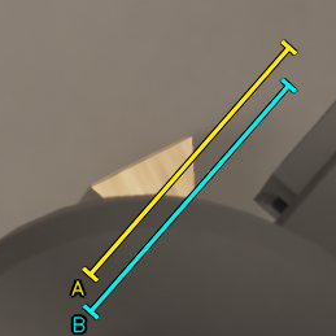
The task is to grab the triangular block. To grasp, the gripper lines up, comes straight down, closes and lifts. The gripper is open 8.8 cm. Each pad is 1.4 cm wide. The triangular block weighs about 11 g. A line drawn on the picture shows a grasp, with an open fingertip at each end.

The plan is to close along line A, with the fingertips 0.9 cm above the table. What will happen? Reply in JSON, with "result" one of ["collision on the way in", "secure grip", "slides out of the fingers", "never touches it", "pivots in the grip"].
{"result": "secure grip"}
